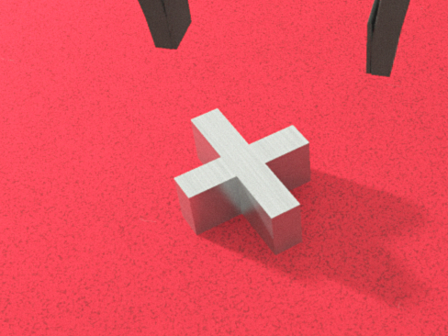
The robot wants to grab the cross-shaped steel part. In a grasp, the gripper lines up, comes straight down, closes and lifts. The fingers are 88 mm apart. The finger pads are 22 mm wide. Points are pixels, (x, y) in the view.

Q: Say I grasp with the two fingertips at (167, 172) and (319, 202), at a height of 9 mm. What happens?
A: It's held firmly, and lifts cleanly.
